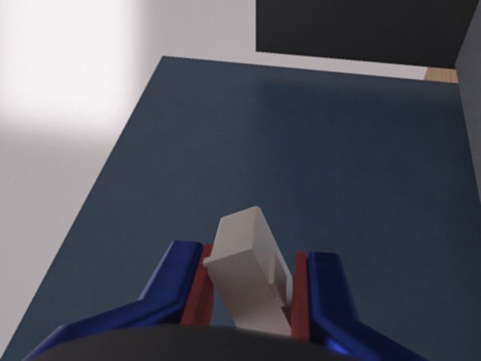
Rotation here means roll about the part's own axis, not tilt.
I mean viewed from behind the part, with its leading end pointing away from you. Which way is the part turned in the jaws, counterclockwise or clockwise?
counterclockwise
